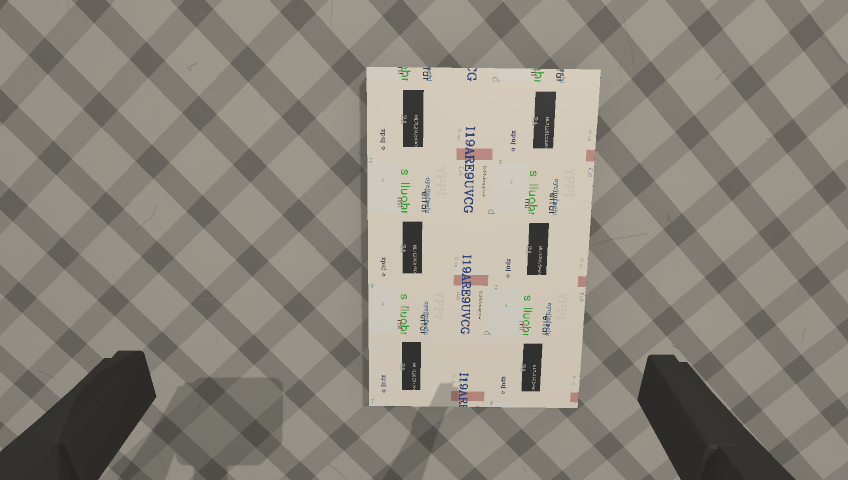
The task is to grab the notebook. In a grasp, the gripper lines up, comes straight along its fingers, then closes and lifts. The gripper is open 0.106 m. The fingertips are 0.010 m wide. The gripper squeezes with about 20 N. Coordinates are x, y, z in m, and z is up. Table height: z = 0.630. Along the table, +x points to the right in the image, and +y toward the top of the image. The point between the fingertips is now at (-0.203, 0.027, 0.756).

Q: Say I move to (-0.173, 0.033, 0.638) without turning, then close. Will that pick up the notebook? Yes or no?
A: Yes
